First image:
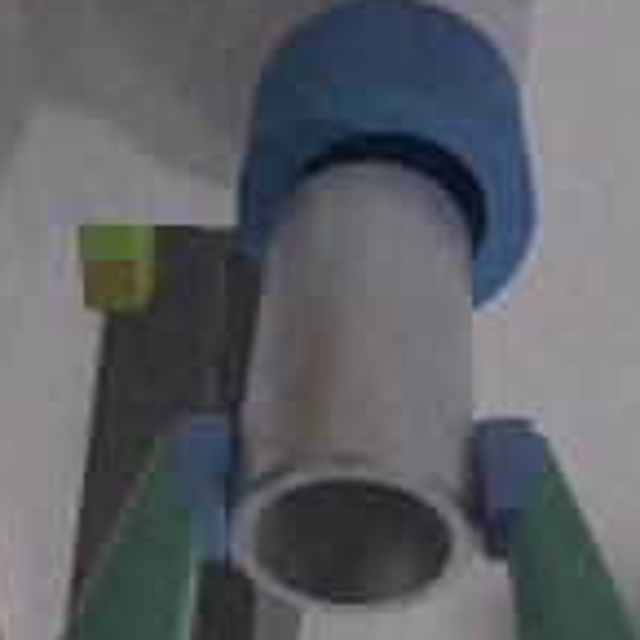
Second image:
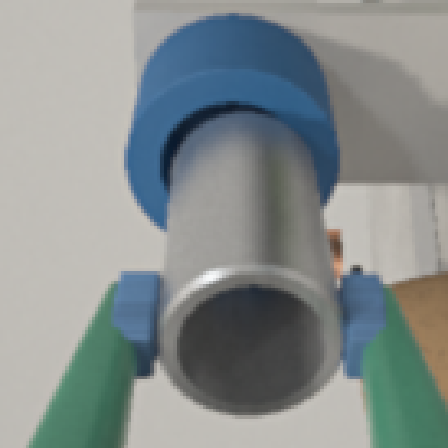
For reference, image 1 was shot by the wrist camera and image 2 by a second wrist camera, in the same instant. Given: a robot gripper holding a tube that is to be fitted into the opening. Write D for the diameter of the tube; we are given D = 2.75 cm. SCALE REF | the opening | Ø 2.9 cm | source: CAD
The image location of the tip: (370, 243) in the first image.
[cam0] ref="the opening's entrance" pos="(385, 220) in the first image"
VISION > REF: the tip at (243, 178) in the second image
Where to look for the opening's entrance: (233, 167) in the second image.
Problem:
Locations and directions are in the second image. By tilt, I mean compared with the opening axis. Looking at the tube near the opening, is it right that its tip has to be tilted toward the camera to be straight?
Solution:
Yes
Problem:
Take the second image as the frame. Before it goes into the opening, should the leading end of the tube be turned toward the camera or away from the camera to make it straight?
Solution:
toward
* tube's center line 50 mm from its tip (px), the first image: (352, 533)
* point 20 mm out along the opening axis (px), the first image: (384, 307)
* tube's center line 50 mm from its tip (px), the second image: (251, 340)
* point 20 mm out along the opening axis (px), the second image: (232, 224)
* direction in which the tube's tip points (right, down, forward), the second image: [-0.06, -0.45, 0.89]
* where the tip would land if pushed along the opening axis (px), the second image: (243, 164)
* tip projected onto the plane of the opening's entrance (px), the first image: (371, 222)
